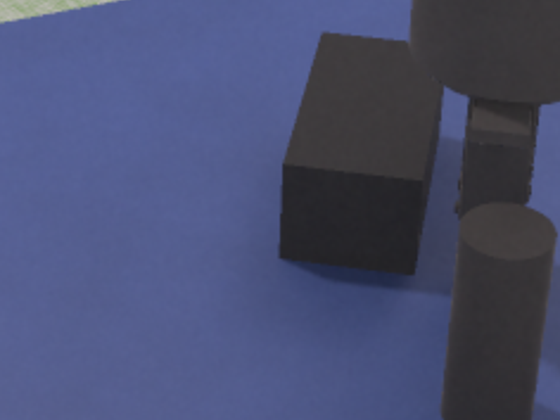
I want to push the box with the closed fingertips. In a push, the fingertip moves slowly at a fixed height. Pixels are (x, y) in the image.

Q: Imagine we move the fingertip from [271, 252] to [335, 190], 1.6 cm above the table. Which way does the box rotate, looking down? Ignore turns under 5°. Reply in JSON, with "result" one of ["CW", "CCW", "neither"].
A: {"result": "neither"}
